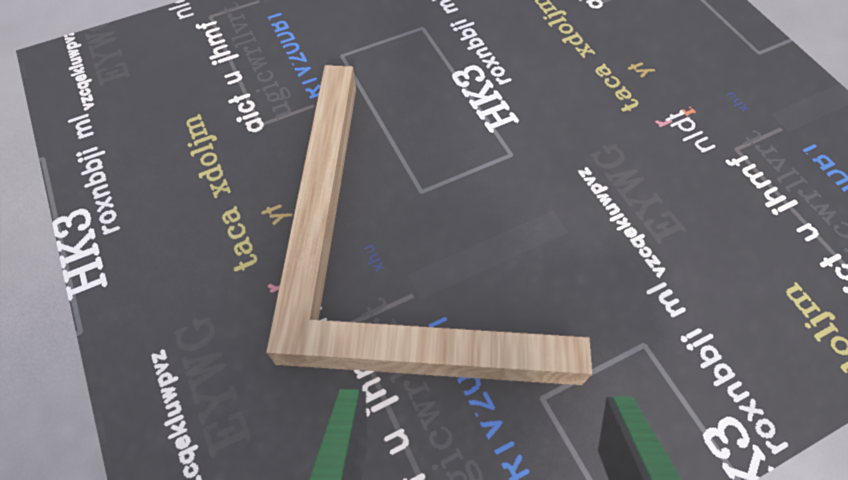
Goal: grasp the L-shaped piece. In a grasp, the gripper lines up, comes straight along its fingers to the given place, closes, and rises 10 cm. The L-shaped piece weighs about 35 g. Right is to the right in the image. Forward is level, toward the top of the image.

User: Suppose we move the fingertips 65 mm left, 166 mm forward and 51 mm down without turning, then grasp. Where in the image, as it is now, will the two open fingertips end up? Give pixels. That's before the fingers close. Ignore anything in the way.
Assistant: (258, 88) and (387, 90)

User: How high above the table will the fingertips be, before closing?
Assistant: 17 mm

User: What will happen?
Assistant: It's held firmly, and lifts cleanly.

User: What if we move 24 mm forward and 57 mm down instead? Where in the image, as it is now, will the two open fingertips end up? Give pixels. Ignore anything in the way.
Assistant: (382, 384) and (550, 388)

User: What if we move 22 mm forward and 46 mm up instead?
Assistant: (354, 272) and (644, 279)

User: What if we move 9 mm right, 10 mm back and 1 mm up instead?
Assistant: (400, 456) and (644, 463)

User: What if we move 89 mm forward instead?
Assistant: (379, 152) and (563, 156)

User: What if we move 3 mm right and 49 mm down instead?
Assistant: (386, 447) and (569, 452)

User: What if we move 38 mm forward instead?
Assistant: (373, 287) and (582, 292)

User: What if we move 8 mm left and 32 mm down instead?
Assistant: (349, 438) and (547, 443)
